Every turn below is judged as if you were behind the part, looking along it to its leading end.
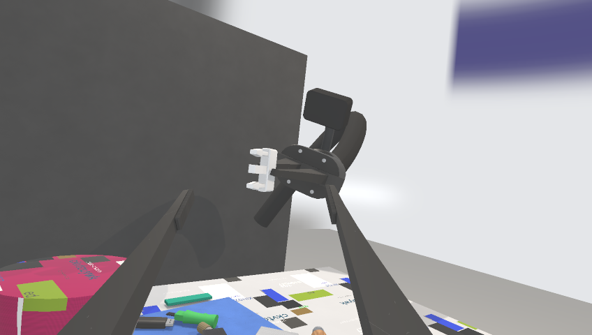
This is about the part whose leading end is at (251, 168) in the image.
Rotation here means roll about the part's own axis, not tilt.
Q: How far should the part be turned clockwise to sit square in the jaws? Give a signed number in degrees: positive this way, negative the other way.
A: -16
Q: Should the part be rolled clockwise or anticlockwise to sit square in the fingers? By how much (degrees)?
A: Anticlockwise, 16°
